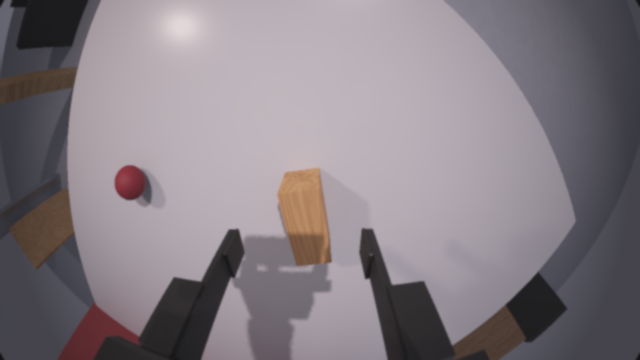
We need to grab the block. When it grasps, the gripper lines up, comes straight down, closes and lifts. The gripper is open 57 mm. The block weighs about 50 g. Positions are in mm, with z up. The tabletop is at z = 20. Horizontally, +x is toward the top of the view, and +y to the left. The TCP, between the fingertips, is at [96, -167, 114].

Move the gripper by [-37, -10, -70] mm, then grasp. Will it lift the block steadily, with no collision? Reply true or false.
true

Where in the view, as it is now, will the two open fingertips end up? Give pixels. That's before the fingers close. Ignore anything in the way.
[285, 223] and [354, 222]

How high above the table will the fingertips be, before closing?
24 mm
